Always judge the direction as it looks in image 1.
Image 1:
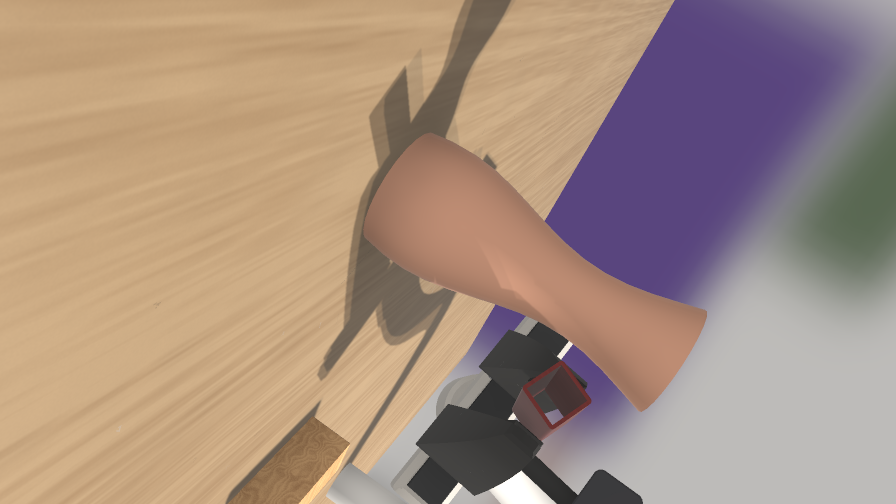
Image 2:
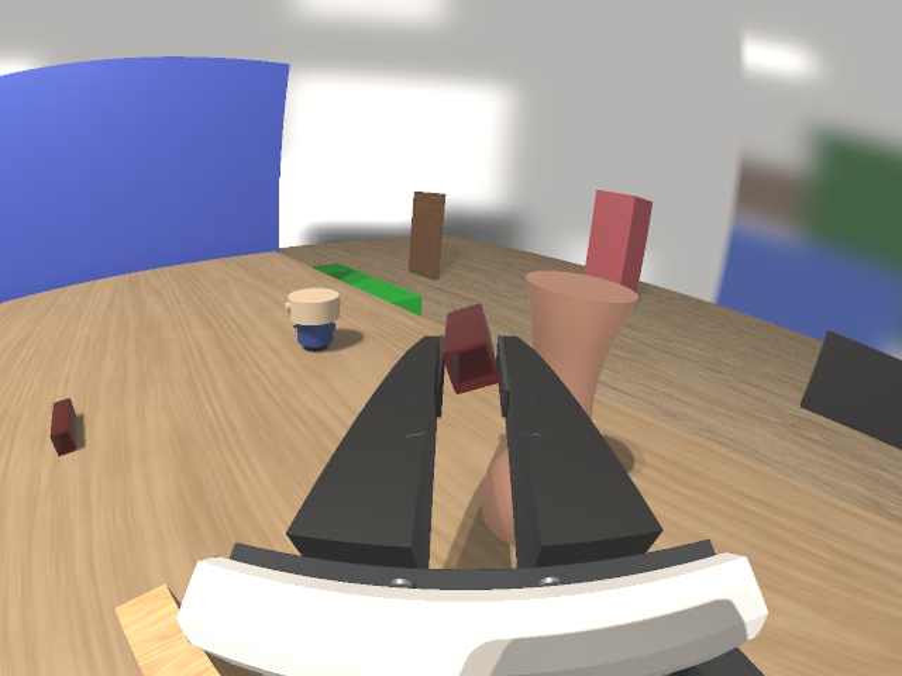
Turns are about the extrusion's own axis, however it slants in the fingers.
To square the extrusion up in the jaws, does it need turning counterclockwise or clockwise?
counterclockwise
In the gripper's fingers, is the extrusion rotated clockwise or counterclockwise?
clockwise
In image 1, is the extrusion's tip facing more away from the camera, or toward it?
toward
